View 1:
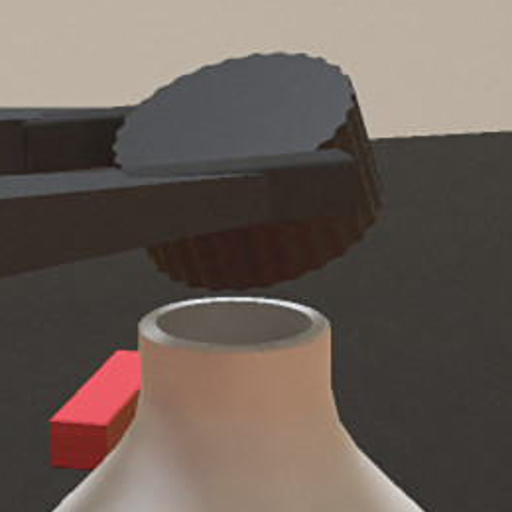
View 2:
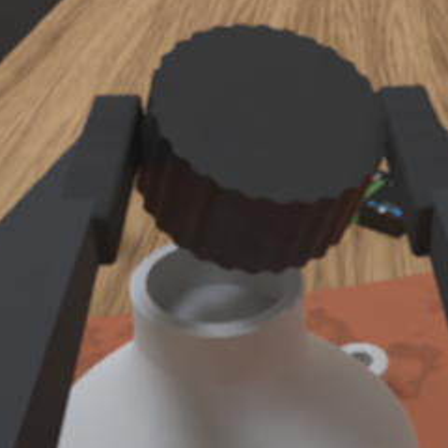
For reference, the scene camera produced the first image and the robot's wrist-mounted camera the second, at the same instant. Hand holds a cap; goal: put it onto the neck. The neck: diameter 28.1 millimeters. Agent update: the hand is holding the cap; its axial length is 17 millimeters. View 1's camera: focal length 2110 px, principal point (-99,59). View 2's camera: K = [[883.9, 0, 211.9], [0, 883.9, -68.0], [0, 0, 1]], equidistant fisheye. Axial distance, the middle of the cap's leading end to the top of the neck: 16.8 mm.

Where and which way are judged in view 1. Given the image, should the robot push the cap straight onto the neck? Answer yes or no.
No. Swing the cap's top 14° right and 20° away from the camera, pivoting on its leading end. Shift the cap 4.6 mm left and 3.9 mm away from the camera. Then push it straight on.
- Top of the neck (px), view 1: (233,321)
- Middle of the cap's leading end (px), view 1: (263,216)
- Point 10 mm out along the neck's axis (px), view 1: (232,256)
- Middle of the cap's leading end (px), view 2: (246,180)
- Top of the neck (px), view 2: (217,279)
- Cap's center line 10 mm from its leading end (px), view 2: (260,138)
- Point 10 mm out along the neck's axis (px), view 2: (214,228)
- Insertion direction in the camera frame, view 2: [0.04, 0.97, 0.24]
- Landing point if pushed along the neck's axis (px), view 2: (249,267)
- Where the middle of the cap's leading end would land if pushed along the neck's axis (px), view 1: (265,329)
